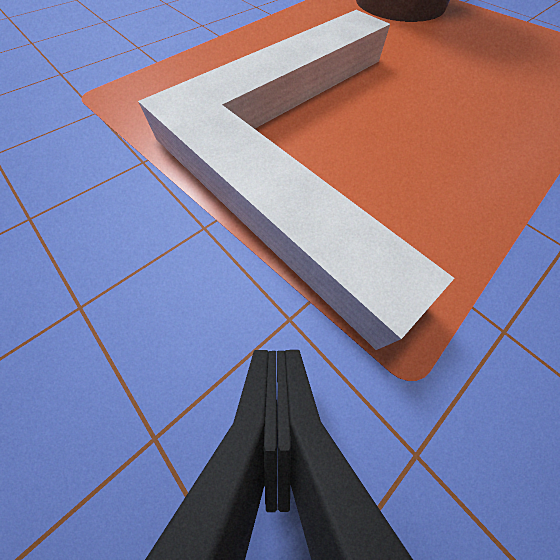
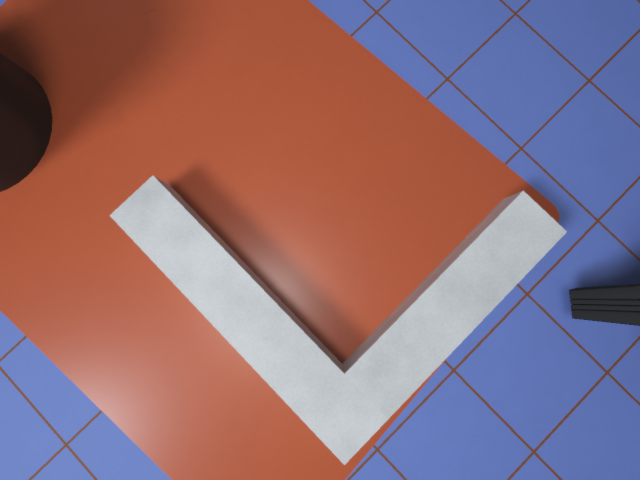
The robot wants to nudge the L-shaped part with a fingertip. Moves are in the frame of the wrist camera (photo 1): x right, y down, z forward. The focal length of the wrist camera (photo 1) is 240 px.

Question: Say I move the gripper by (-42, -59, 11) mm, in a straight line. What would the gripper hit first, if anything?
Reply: Nothing

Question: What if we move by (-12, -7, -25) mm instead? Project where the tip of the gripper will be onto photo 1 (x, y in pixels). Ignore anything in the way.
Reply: (219, 385)

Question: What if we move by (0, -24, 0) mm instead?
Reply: (276, 300)

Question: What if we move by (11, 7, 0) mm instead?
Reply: (311, 394)
